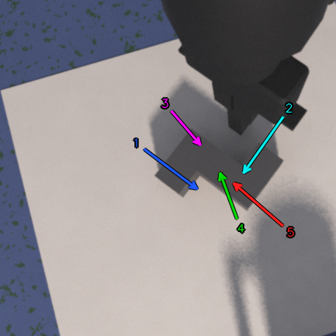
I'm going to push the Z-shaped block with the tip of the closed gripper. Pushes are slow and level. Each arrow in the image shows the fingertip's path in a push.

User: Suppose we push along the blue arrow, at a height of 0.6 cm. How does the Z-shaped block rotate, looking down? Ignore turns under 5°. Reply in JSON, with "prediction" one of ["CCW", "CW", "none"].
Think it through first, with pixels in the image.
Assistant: The push goes from [144, 149] to [196, 188].
In the image, it goes mostly right.
The center of mass is at [219, 170].
The push's line passes below the center of mass.
Pushing right, below the center of mass, turns it counterclockwise.
Answer: {"prediction": "CCW"}
